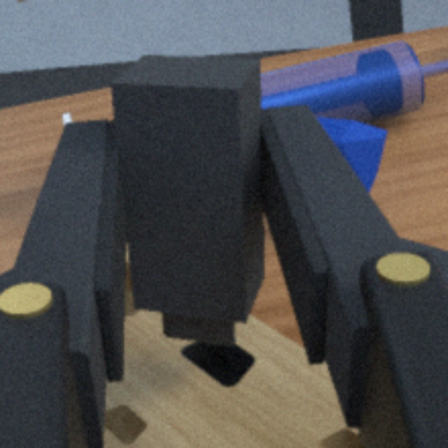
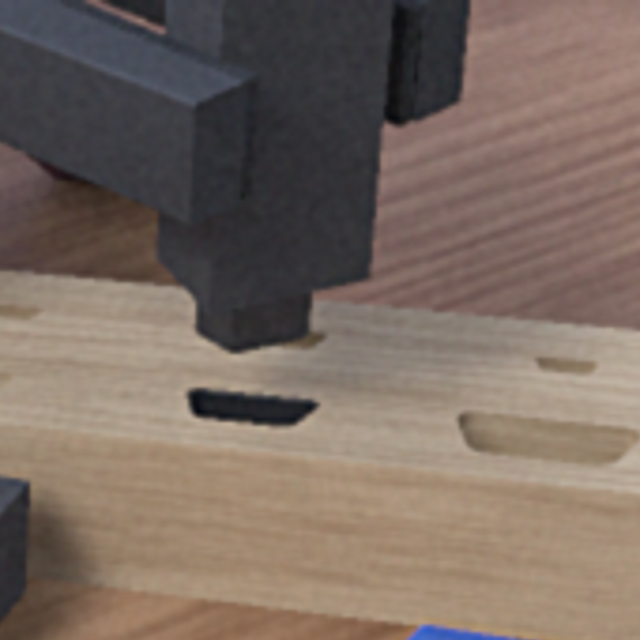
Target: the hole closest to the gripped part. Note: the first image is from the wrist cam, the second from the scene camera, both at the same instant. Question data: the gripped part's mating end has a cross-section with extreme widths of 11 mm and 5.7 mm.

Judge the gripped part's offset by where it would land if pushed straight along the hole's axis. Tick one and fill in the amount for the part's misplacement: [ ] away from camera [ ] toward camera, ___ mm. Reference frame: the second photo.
Away from camera, 1.9 mm
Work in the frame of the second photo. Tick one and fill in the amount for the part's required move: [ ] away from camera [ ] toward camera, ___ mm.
Toward camera, 1.9 mm
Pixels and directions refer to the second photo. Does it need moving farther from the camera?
No.
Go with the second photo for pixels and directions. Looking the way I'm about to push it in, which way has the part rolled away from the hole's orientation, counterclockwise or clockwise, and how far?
Counterclockwise, 35°.
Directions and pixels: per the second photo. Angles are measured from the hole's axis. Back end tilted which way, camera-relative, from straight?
Toward the camera.
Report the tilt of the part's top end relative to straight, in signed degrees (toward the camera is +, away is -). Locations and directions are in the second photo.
+8°
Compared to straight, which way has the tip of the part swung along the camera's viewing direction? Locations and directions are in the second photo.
Away from the camera
